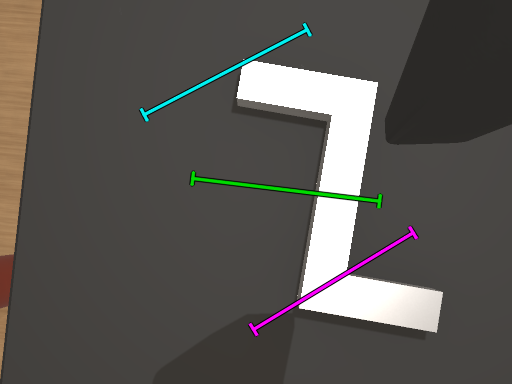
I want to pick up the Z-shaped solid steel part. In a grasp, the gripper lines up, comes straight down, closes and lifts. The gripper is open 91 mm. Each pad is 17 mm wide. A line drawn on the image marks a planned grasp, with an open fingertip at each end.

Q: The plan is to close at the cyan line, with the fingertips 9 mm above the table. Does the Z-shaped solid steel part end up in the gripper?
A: No
